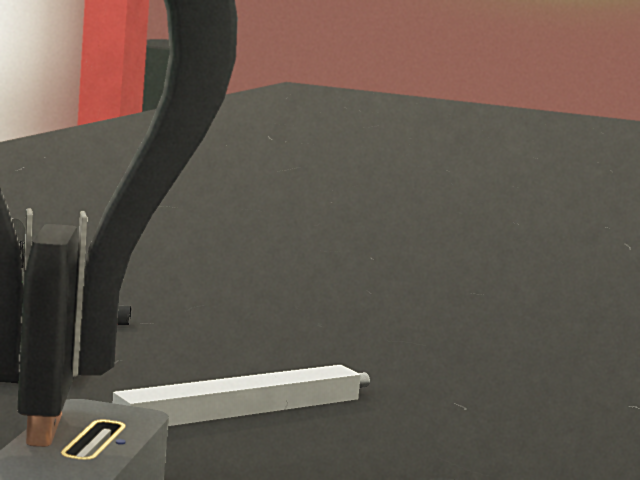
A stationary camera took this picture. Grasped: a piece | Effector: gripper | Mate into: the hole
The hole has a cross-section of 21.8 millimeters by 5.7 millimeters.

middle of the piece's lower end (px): [44, 428]
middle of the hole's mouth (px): [94, 438]
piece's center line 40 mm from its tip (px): [55, 242]
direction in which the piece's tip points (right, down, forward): [-0.10, 0.98, 0.19]
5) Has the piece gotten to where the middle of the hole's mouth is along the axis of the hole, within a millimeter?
yes
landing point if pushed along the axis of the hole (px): [44, 429]
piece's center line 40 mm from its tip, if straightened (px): [54, 242]
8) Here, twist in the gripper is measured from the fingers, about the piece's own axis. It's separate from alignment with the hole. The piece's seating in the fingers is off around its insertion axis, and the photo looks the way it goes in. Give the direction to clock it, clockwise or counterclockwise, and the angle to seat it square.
counterclockwise, 9.7°
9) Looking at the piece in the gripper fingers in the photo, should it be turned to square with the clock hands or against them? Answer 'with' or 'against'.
against
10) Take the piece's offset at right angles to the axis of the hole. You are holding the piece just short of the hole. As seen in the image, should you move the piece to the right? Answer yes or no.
Yes
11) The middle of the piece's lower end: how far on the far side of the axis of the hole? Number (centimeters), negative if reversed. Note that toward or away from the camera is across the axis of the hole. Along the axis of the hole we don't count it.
0.47
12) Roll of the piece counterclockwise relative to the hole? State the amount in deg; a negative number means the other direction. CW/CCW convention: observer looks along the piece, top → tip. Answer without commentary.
14.2
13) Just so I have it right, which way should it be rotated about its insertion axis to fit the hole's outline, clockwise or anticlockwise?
Clockwise
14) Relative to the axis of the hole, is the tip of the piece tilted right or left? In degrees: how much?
0.0 deg
